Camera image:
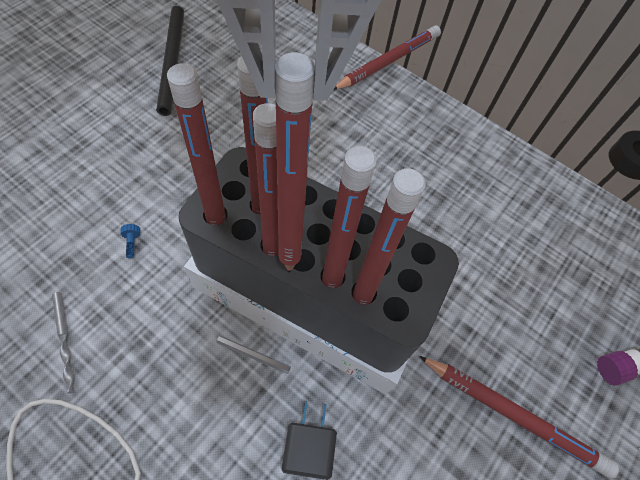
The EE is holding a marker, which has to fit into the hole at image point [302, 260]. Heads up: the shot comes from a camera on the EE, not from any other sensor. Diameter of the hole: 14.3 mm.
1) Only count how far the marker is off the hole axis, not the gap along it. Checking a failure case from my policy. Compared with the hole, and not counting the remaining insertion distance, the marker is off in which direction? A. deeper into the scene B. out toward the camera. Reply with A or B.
B

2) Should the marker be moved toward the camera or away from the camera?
away from the camera

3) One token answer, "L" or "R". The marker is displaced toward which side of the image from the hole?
L

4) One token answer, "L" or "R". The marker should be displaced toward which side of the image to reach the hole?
R

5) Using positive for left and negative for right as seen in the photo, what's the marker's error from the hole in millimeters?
+7 mm
